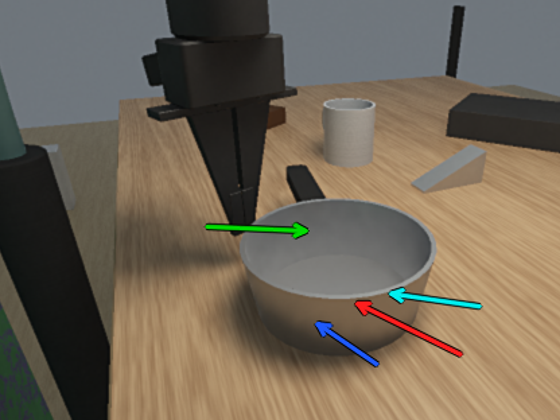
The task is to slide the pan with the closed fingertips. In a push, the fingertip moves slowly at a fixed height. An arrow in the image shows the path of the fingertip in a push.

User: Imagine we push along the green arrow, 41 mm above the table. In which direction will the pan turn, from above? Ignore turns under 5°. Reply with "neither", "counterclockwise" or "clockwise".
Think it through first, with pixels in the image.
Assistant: The push goes from (207, 226) to (305, 230).
In the image, it goes mostly right.
The center of mass is at (335, 273). Projected to the push's height, it's at (335, 249).
The push's line passes above the center of mass.
Pushing right, above the center of mass, turns it clockwise.
Answer: clockwise
